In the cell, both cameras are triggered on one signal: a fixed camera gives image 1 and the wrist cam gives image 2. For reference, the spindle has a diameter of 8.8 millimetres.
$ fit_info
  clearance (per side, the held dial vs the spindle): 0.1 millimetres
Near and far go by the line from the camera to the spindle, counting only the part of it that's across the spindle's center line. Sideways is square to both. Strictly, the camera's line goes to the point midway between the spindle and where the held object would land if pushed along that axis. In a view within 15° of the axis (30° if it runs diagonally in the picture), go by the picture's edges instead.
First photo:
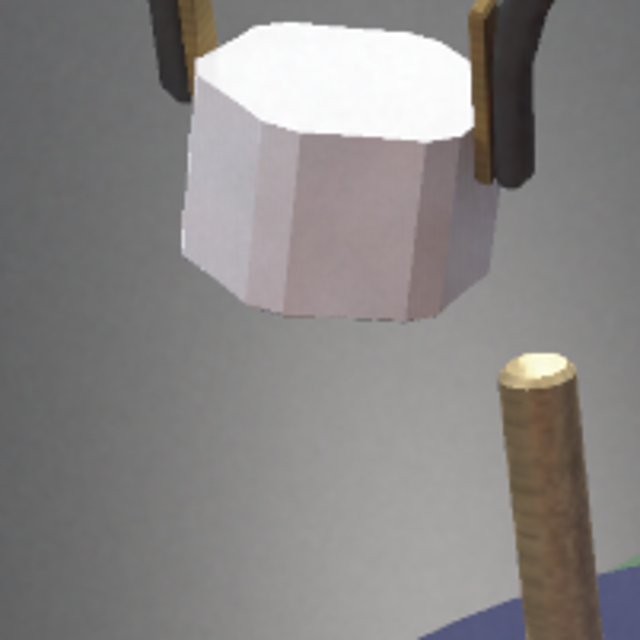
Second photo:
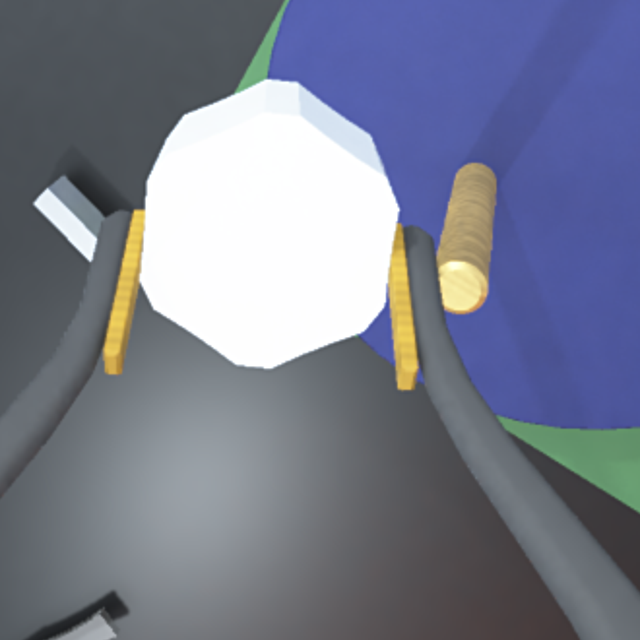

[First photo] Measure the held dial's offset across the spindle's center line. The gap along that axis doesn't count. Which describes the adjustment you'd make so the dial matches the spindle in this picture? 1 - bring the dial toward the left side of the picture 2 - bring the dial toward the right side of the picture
2
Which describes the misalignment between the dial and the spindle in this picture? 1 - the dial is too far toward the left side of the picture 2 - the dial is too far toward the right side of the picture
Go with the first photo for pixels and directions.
1
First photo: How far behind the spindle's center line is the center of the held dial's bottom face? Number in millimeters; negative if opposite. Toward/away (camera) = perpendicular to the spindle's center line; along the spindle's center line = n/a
25
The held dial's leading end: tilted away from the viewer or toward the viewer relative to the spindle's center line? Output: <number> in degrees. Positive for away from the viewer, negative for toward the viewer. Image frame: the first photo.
5
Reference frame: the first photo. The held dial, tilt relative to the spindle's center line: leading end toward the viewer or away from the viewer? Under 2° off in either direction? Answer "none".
away
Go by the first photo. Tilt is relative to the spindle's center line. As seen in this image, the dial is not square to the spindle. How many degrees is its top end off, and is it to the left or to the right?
12 degrees, to the right
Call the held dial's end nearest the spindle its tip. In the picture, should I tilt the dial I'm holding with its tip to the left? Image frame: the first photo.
No
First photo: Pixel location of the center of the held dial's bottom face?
(336, 258)
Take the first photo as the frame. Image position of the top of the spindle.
(536, 365)
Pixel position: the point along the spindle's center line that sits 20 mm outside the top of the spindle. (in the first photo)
(518, 200)
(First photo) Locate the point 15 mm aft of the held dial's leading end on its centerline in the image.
(349, 142)
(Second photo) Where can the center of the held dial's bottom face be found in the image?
(269, 192)
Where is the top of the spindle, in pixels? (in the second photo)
(458, 290)
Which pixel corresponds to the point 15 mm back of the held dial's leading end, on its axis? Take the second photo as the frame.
(268, 224)
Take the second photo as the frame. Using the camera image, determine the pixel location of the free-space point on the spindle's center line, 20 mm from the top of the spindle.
(449, 345)
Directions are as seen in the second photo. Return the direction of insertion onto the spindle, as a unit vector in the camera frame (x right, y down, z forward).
[0.25, -0.24, 0.94]
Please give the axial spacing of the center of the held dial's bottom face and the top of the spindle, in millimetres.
6
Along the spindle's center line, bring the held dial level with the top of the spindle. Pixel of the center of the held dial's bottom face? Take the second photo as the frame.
(278, 181)
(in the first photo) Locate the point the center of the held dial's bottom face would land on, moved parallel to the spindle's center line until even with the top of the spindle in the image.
(342, 304)
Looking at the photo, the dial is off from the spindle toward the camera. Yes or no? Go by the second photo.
Yes
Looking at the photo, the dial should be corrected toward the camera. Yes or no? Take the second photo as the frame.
No
